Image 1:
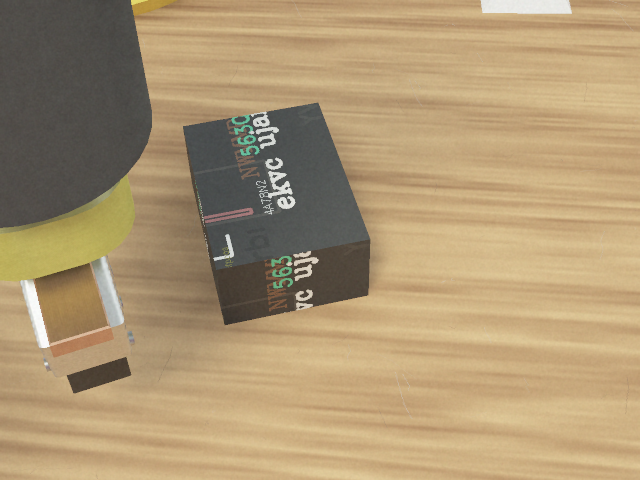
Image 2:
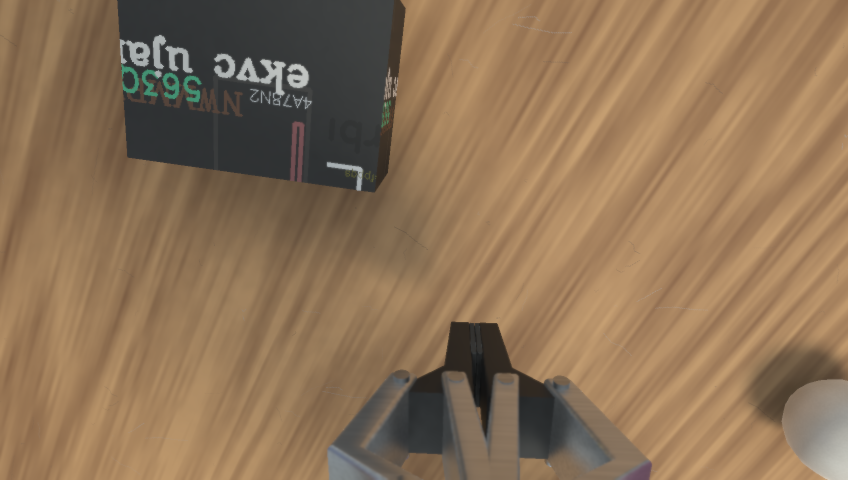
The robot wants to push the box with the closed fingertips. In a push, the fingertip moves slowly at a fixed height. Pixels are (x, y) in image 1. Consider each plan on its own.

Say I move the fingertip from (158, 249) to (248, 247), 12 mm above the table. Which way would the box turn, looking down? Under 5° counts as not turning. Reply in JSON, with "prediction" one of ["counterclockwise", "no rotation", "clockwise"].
{"prediction": "counterclockwise"}

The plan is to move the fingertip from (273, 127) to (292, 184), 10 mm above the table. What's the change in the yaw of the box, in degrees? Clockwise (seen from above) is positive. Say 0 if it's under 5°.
7

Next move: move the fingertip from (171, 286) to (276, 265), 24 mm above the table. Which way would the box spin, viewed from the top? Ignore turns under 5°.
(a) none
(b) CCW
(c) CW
b

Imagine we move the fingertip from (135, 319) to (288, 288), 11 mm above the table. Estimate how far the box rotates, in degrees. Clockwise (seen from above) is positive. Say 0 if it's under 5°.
-34

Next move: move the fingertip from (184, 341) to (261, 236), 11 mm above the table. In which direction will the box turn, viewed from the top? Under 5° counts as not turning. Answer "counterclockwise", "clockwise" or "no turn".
counterclockwise

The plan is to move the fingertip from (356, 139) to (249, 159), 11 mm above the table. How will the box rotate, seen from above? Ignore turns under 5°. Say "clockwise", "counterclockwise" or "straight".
counterclockwise
